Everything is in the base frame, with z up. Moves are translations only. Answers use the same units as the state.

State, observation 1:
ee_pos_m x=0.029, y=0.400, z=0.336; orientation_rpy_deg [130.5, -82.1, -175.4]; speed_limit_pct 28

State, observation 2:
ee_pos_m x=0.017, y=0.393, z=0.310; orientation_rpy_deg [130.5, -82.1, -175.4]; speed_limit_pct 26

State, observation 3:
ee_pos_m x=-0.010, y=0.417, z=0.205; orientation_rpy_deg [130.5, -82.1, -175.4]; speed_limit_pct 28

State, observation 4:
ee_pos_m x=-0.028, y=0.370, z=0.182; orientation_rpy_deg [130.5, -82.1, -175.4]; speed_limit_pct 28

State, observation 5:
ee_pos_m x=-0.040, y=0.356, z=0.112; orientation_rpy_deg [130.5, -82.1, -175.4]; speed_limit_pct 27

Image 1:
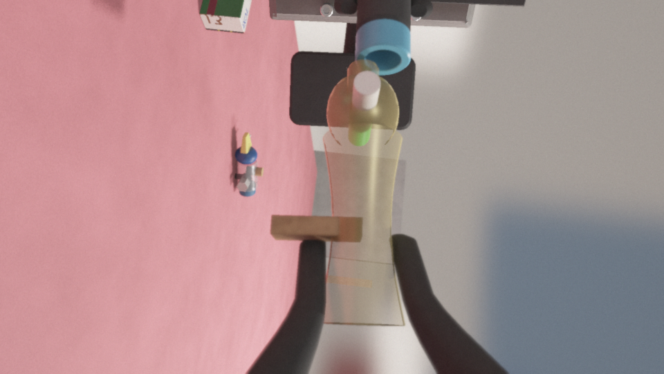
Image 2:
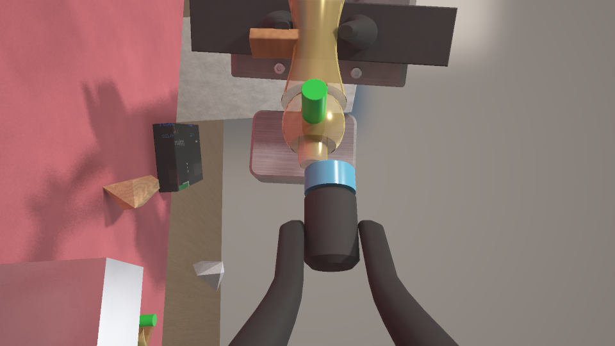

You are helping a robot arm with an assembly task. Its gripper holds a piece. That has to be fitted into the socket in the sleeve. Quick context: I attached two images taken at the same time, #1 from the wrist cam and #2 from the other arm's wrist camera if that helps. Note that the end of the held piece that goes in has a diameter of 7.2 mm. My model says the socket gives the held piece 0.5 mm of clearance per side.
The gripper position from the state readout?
x=-0.040, y=0.356, z=0.112
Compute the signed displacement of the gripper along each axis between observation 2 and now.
x=-0.057, y=-0.037, z=-0.198
